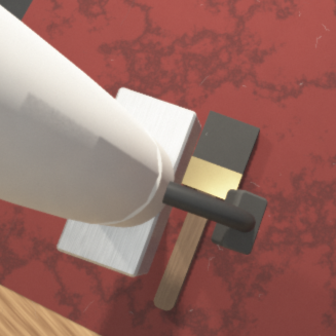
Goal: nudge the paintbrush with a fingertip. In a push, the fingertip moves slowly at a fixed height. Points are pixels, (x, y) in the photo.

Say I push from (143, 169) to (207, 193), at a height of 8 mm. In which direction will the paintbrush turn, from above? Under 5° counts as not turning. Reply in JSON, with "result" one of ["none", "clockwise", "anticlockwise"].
{"result": "none"}
